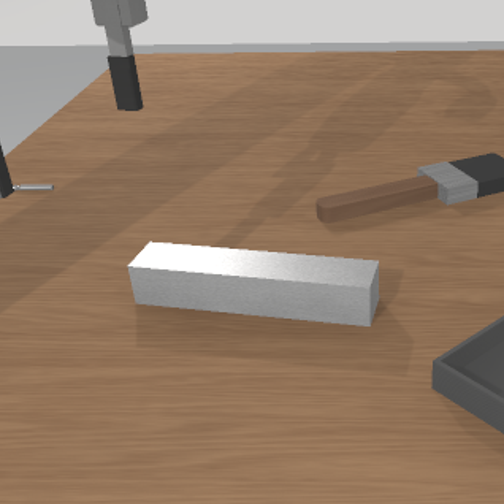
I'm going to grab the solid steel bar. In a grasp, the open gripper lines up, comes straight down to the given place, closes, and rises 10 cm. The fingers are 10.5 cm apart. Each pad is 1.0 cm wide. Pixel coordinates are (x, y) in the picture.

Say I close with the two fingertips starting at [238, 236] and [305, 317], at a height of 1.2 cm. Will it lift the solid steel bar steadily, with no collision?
No
